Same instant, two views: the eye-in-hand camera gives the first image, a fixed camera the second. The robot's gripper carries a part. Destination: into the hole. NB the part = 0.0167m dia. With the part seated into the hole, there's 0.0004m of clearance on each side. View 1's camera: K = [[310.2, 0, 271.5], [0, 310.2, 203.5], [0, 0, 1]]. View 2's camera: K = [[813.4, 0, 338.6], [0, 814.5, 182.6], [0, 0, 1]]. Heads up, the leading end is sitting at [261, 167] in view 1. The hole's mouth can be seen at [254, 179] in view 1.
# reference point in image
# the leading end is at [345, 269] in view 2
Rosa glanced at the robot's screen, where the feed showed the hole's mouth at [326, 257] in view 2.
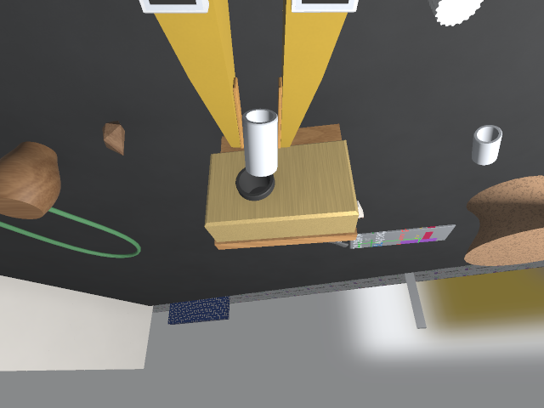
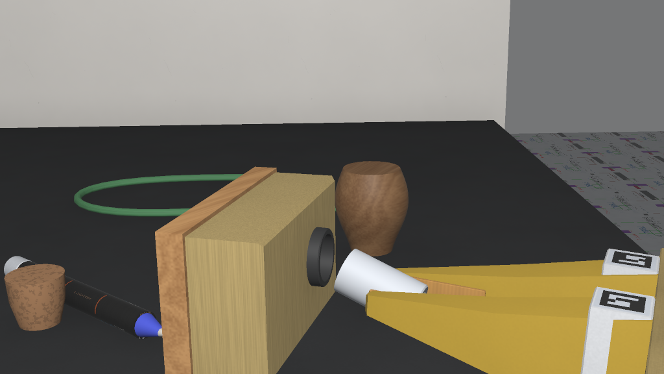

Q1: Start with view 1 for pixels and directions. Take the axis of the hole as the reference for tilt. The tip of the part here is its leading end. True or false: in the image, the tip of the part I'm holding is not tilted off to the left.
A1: False

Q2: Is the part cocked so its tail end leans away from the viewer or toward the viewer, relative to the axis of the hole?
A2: away

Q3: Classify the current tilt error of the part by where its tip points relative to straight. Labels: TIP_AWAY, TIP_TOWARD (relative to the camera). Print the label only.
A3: TIP_TOWARD

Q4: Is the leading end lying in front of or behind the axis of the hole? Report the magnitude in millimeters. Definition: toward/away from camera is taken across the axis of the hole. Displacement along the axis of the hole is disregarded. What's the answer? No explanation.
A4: behind, 1 mm

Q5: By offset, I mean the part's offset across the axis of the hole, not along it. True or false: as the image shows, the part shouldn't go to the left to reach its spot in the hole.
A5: False

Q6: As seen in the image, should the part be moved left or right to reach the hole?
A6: Left
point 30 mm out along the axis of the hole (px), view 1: [242, 145]
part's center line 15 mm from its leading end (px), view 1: [260, 142]
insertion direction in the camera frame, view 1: [0.13, 0.46, 0.88]
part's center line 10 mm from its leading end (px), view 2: [370, 282]
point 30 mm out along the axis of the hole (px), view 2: [408, 264]
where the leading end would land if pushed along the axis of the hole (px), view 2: [322, 267]
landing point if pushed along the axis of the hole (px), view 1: [263, 175]

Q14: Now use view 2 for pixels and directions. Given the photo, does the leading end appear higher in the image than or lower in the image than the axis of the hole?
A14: lower

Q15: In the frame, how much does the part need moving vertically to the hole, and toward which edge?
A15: 4 mm, toward the top edge
